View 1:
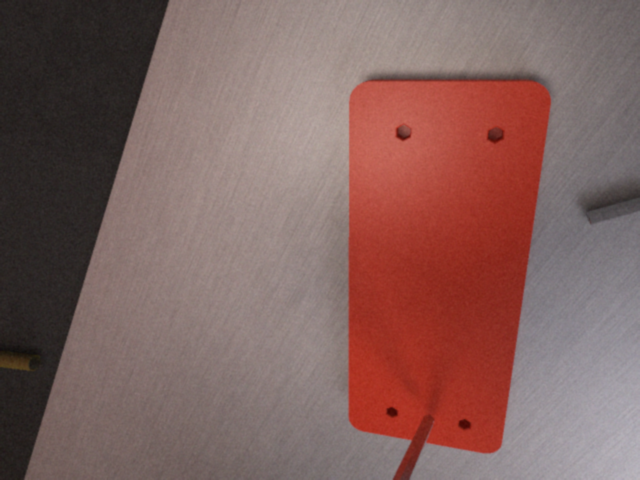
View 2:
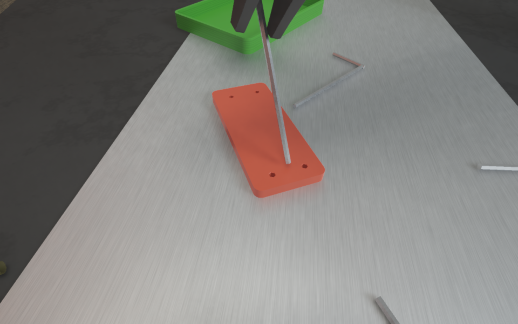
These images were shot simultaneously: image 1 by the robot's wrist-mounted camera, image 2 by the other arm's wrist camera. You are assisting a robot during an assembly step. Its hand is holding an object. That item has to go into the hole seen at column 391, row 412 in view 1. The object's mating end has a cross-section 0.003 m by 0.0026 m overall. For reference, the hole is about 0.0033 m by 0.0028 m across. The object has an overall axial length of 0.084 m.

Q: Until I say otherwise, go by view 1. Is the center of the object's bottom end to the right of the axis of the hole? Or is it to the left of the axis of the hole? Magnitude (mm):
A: Right, 9 mm
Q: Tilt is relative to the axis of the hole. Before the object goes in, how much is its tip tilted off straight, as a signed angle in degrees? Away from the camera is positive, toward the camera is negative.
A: +24°
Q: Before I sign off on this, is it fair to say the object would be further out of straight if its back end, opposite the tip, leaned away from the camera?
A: No
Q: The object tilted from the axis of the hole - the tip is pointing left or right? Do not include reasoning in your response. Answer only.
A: Right
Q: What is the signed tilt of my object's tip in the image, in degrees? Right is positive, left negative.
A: 7°
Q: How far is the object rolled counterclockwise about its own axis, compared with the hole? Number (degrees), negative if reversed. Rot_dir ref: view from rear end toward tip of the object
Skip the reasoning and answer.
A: -7
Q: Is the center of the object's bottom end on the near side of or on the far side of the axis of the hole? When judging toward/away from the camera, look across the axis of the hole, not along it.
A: Near side
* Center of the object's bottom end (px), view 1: (428, 420)
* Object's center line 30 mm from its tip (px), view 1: (408, 465)
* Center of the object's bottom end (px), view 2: (288, 163)
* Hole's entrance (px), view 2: (272, 174)
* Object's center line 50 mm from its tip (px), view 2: (269, 62)
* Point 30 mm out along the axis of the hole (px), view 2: (276, 129)
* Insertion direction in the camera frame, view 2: [-0.01, 0.69, 0.73]
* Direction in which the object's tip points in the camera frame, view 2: [0.21, 0.88, 0.42]
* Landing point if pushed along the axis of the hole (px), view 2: (287, 166)
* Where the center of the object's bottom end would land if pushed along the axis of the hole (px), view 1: (429, 411)
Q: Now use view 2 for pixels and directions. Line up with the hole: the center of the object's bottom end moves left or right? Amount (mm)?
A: Left, 7 mm
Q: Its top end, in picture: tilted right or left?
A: left
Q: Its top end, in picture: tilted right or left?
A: left
